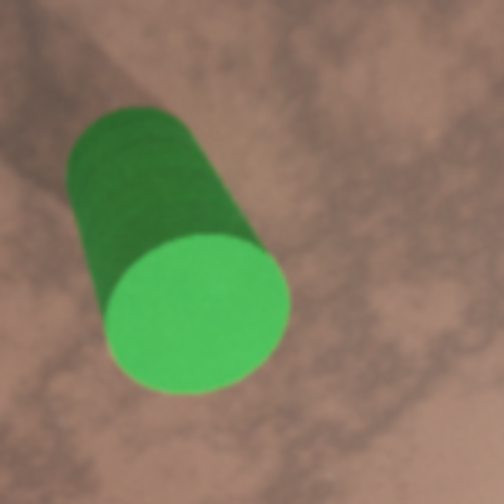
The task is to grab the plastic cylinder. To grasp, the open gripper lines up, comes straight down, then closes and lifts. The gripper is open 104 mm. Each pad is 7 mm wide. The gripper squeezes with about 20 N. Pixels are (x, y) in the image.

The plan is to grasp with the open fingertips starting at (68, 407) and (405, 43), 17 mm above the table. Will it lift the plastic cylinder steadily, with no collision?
No
